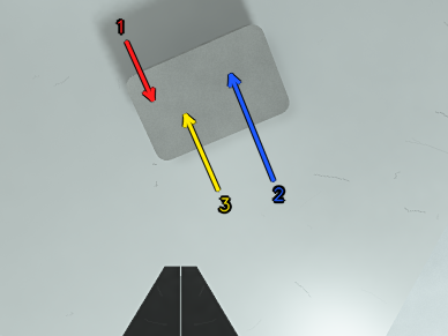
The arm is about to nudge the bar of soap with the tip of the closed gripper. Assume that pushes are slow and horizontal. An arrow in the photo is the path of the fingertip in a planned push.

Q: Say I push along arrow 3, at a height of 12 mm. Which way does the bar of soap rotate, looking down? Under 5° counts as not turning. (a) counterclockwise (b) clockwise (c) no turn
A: b
